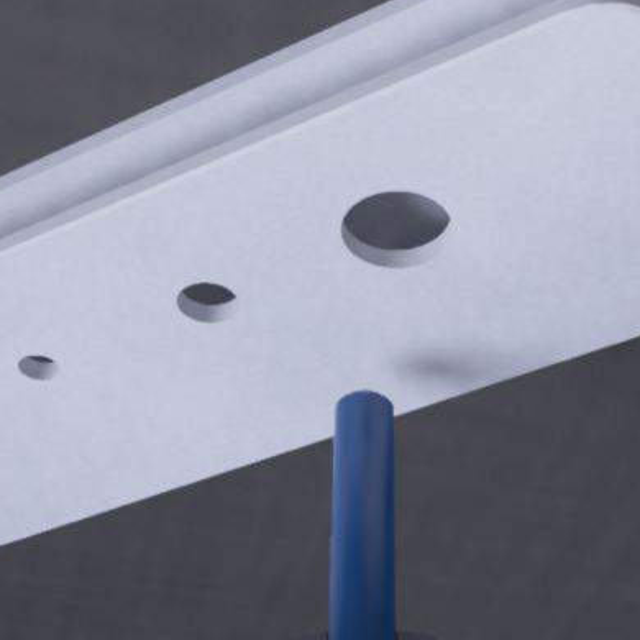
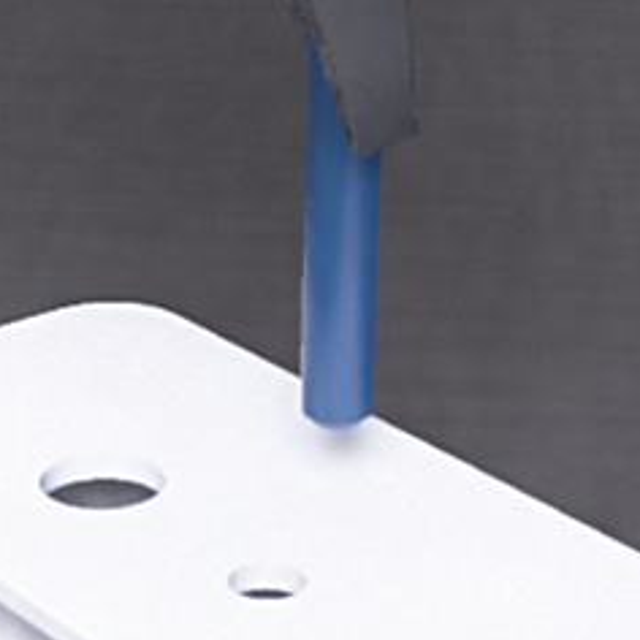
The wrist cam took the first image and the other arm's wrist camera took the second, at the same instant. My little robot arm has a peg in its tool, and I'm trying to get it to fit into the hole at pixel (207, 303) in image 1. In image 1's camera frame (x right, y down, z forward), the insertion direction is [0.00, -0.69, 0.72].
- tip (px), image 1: [364, 401]
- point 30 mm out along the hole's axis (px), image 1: [174, 569]
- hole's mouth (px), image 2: [267, 581]
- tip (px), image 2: [336, 419]
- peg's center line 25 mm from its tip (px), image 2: [344, 135]
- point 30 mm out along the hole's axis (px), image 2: [272, 226]
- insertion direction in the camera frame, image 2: [-0.02, 0.88, 0.47]
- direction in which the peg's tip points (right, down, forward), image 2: [-0.02, 0.88, 0.47]
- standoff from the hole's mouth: 6.0 mm
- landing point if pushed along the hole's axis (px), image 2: [334, 482]
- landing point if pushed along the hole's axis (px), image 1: [365, 355]

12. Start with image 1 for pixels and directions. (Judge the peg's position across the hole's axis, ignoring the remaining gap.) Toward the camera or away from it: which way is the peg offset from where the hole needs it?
Away

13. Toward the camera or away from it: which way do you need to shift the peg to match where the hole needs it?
Toward

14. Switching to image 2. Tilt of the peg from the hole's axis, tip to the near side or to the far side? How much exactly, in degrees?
0°
